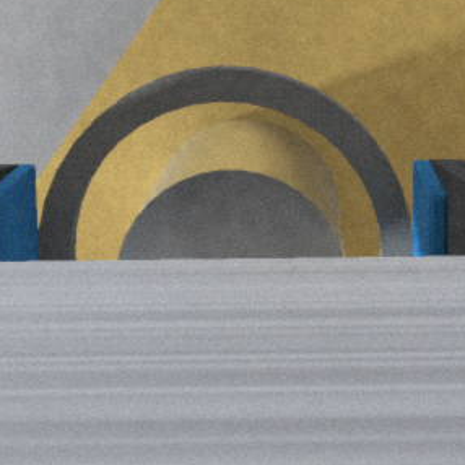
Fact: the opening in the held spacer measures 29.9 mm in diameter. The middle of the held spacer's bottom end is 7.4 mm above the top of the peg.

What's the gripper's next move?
Shift the held spacer 4.9 mm down in the image. Then guide it straight on.
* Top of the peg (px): [231, 284]
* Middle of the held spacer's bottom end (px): [228, 250]
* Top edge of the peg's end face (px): [230, 169]
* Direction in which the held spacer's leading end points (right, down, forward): [-0.01, -0.20, 0.98]
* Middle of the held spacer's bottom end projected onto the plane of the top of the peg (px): [231, 237]
